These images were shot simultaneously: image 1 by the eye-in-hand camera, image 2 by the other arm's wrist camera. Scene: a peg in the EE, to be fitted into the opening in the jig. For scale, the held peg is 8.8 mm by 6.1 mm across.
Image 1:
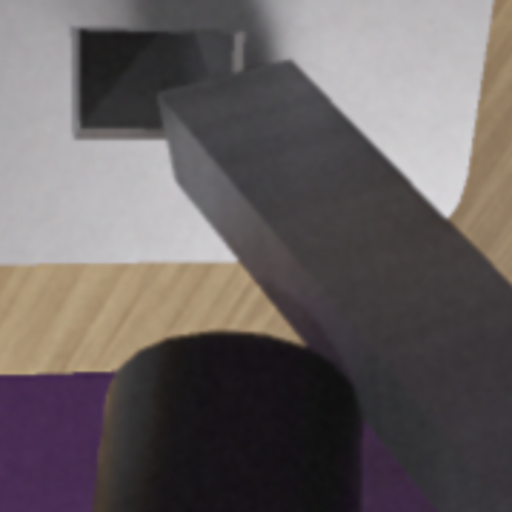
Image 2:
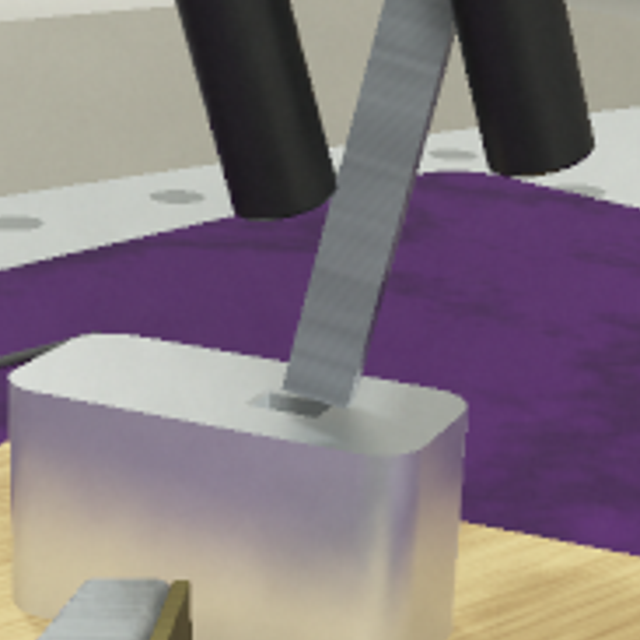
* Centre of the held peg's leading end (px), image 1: (232, 120)
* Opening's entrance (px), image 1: (158, 85)
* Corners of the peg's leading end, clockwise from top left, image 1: (156, 92), (291, 58), (303, 145), (174, 181)
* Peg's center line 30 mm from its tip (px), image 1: (447, 363)
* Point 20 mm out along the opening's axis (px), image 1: (213, 260)
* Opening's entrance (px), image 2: (291, 402)
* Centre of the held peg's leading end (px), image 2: (319, 393)
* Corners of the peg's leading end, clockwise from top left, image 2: (292, 376), (356, 396), (346, 410), (281, 389)
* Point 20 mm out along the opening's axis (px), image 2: (297, 253)
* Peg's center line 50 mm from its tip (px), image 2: (420, 18)
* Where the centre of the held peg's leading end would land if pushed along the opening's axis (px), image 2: (318, 410)
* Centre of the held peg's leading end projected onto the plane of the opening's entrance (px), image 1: (226, 102)
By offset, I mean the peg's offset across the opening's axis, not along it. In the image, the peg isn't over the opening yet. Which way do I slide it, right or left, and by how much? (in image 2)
Left, 3.5 mm
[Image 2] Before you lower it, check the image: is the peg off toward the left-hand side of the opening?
No
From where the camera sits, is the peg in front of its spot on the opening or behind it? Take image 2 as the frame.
in front
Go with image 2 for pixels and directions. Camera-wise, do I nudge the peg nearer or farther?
farther
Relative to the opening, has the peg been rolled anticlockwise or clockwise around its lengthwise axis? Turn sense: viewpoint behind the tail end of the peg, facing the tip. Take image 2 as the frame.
Anticlockwise
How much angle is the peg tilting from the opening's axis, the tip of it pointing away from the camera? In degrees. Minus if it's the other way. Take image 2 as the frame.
1
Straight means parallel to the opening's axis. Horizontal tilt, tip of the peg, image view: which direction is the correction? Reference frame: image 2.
Right
